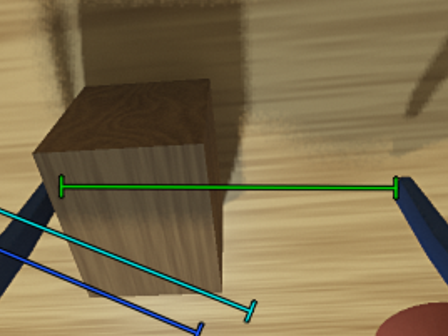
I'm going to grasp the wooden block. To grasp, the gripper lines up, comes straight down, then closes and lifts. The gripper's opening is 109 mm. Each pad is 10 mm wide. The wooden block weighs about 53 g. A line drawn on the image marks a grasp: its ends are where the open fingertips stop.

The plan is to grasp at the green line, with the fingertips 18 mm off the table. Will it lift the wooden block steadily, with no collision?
Yes.
